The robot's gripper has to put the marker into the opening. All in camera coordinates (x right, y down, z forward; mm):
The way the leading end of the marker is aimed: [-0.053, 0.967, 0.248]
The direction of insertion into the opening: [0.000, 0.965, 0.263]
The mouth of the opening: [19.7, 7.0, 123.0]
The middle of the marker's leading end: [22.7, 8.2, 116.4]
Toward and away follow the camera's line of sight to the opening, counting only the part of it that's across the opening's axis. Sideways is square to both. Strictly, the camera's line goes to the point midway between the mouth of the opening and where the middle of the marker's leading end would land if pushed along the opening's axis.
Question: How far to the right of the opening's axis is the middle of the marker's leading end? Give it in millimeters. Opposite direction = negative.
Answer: 4.2
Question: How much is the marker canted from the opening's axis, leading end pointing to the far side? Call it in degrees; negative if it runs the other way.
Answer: -1
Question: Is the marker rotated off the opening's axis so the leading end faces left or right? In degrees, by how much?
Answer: Left, 3°
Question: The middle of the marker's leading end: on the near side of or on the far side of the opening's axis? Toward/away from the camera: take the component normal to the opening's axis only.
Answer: Near side
